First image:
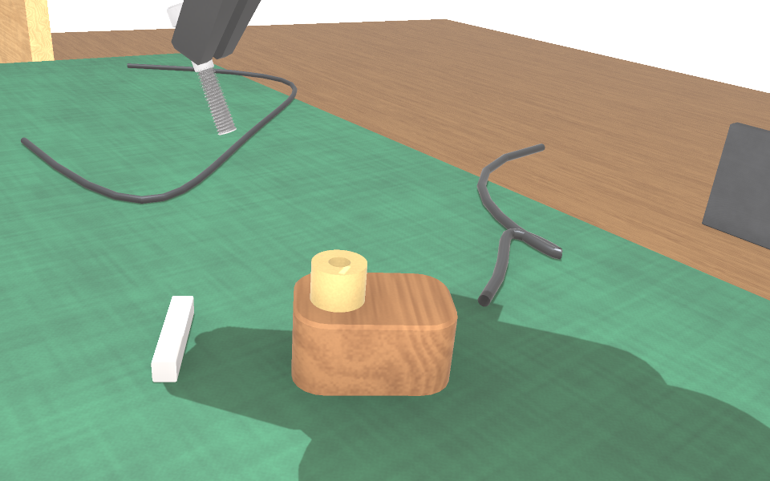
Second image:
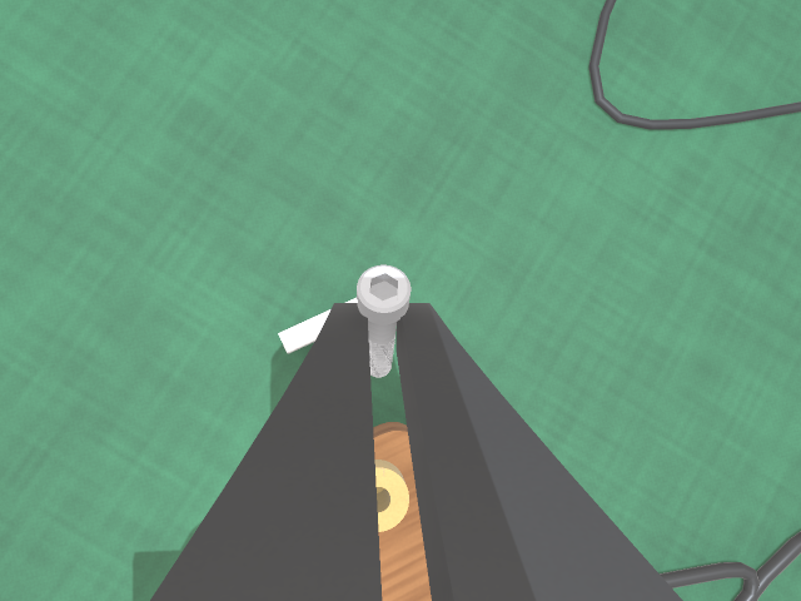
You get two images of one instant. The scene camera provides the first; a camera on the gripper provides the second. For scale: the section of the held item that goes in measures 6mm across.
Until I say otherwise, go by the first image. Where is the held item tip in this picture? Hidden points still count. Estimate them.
[227, 132]
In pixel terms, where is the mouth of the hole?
[339, 262]
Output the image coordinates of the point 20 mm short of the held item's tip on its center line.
[204, 67]
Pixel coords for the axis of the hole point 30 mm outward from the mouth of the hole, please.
[344, 171]
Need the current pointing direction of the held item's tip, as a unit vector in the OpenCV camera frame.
[0.27, 0.91, 0.31]
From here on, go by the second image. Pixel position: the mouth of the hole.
[378, 499]
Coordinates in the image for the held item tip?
[378, 365]
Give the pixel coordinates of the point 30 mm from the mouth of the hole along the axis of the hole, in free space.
[383, 531]
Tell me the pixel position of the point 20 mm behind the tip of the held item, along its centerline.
[381, 330]
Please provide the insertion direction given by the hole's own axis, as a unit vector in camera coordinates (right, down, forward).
[-0.10, 0.11, 0.99]
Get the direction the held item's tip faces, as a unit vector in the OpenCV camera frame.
[-0.07, 0.46, 0.88]
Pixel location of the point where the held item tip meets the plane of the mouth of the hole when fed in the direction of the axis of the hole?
[373, 363]
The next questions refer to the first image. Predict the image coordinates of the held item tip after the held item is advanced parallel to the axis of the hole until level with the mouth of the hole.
[229, 239]
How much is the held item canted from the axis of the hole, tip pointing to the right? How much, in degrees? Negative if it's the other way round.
19.5
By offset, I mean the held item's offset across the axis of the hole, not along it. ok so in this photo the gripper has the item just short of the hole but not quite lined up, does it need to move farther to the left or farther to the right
farther to the right
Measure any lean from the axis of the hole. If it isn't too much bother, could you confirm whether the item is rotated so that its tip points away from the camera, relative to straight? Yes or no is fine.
No
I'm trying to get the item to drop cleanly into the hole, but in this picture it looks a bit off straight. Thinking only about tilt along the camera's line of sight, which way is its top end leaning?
Away from the camera
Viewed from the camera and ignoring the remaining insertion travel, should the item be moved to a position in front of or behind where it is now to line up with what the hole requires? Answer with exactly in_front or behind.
in_front
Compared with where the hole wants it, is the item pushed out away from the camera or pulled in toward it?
Pushed out
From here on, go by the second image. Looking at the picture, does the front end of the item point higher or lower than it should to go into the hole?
lower
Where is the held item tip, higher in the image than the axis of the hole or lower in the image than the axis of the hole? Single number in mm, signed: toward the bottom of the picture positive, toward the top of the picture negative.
-38
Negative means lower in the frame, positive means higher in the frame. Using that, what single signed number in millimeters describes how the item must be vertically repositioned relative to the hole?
-38 mm
